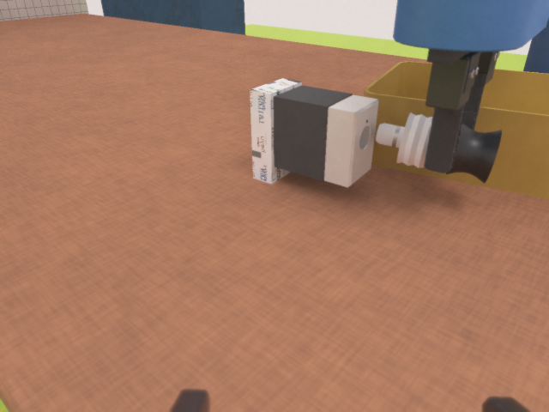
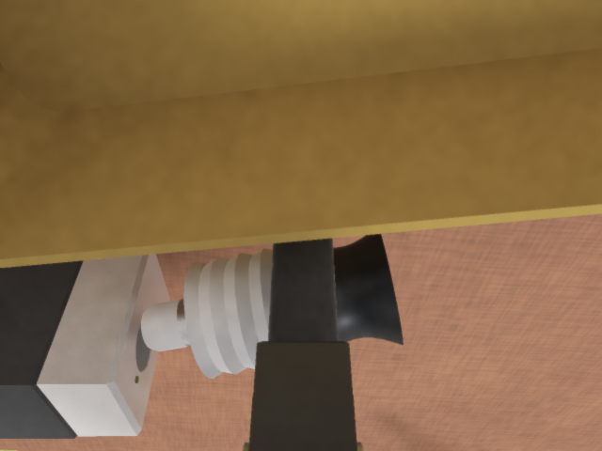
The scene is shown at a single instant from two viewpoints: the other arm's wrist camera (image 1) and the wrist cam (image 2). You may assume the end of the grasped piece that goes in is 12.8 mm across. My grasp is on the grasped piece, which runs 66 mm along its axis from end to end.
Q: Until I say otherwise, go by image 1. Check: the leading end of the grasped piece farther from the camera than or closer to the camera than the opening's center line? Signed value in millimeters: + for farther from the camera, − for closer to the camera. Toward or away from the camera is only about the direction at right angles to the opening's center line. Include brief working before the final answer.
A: Image 1: tip at (378, 132), opening at (365, 137)
Image 2: tip at (149, 329), opening at (144, 345)
Let g be the gap along the axis, d the offset away from image 1's camera, and s the offset downward in image 1
s ≈ -4.6 mm
In image 1 it looks 6.9 mm out along the axis: 0.93 g + 0.37 d = 6.9
In image 2 it looks -4.3 mm across the axis (down is positive): -0.79 d - 0.62 s = -4.3
Solving: g = 3.8 mm, d = 9.1 mm
Final answer: 9.1
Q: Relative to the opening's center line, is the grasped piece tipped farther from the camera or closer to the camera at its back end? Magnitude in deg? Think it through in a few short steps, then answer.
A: If it were straight, the grasped piece would be seen about 70° from end-on
It's seen about 82° from end-on
Its back end leans 82 - 70 = 12° farther from the camera, so its tip points closer to the camera
Final answer: 12° farther
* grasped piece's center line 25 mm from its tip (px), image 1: (419, 141)
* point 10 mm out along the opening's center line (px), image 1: (380, 141)
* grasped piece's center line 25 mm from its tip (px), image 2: (238, 312)
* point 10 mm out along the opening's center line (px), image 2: (179, 345)
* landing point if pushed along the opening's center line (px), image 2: (135, 329)
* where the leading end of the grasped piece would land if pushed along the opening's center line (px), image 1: (372, 131)
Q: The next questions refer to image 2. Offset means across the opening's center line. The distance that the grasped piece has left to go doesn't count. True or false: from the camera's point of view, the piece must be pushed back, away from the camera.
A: True
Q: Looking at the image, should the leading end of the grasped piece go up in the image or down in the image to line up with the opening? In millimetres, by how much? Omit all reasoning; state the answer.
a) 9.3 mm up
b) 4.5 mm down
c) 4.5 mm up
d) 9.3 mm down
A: b
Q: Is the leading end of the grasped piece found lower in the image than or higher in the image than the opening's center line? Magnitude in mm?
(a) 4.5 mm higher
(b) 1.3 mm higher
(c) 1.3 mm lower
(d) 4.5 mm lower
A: a
